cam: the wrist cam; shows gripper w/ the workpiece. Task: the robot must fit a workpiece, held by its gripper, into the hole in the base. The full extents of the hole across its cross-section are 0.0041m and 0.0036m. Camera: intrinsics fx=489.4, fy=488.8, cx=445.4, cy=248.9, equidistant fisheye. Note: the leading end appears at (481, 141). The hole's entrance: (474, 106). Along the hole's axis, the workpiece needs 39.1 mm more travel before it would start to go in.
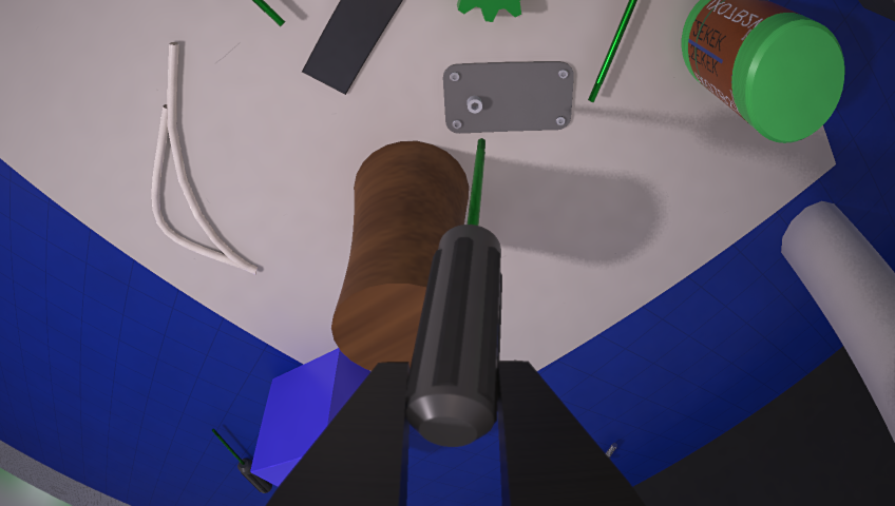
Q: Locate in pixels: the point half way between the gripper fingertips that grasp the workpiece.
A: (453, 369)
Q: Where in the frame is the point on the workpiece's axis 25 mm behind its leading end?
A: (478, 170)
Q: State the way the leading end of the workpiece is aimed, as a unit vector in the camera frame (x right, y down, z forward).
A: [0.11, -0.60, 0.79]
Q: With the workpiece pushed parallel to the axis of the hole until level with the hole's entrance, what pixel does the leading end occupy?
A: (474, 105)
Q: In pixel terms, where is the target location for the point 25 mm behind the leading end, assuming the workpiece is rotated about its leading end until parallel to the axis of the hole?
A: (487, 172)
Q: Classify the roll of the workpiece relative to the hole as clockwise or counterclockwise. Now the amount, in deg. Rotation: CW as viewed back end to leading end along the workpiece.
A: Unclear from this view: somewhere between 27° clockwise and 9° counterclockwise. I'd look again from closer, or from another side.
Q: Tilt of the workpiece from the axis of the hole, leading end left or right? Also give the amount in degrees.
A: Right, 7°
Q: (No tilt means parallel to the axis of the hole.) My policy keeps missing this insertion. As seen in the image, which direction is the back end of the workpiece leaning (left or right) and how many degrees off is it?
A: Left, 7 degrees
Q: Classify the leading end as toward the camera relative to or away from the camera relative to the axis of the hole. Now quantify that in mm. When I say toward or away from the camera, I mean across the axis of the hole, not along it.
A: Toward, 0.5 mm
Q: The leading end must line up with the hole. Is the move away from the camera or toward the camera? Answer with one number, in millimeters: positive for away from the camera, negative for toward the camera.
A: 0.5
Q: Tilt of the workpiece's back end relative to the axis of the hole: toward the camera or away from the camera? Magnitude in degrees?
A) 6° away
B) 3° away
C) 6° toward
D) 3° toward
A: D
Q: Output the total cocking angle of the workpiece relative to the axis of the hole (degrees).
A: 7°
